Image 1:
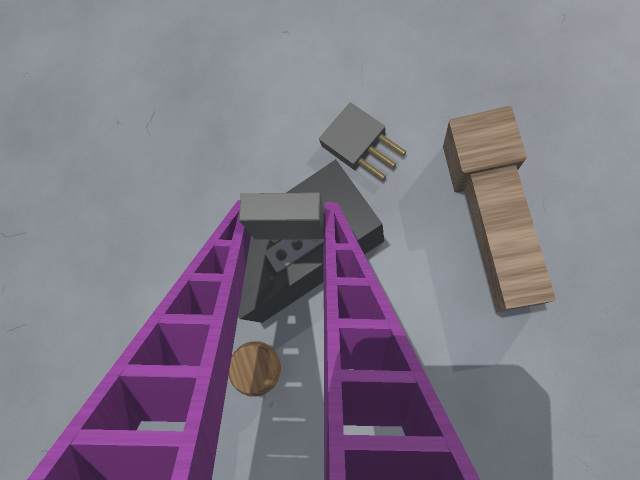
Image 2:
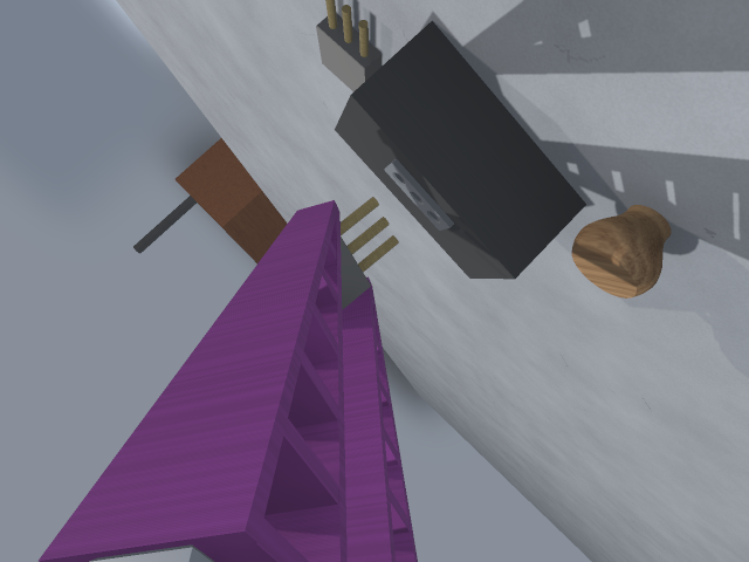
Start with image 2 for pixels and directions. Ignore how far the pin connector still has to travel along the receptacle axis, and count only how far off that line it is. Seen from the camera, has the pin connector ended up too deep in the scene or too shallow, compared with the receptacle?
Too shallow
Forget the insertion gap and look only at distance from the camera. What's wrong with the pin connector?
Too close to the camera.
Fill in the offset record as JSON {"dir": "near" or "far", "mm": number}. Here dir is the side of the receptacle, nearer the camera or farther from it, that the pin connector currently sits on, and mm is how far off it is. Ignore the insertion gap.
{"dir": "near", "mm": 2}
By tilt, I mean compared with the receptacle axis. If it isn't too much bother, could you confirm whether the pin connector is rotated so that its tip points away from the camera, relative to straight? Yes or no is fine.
Yes
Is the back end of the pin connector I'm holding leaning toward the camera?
Yes.
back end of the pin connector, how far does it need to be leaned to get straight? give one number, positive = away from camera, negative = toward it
+2°
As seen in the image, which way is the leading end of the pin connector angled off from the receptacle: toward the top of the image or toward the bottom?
bottom
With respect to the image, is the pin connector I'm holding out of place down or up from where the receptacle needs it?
up
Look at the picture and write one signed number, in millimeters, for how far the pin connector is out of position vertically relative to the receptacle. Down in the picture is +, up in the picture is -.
-2 mm
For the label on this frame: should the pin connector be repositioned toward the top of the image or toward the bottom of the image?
Bottom
